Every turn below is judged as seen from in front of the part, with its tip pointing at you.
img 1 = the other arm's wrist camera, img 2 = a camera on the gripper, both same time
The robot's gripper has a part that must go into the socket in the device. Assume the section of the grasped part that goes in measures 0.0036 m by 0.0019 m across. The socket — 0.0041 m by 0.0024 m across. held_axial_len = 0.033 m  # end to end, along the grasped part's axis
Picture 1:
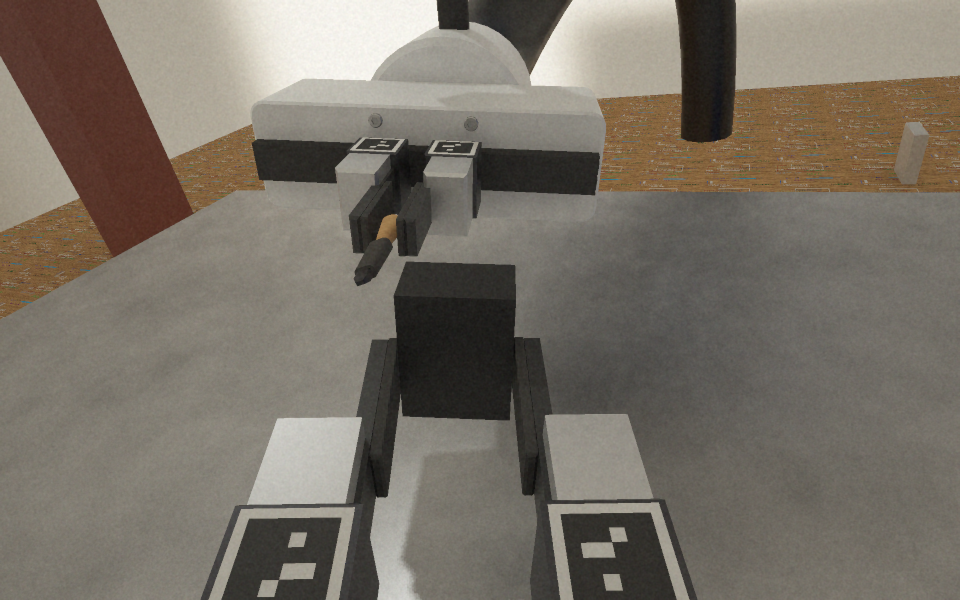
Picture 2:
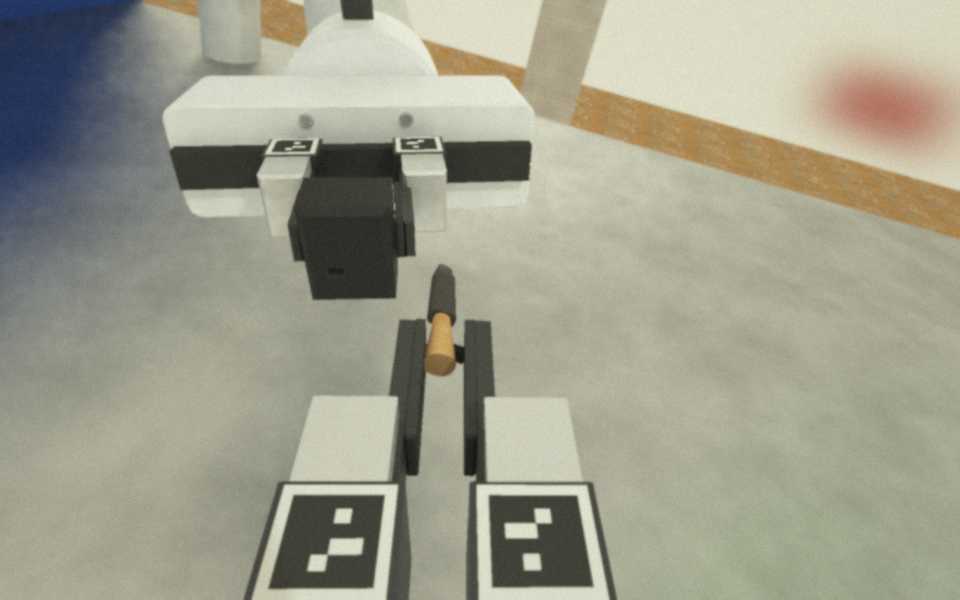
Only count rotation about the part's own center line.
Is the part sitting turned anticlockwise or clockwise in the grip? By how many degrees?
23 degrees anticlockwise
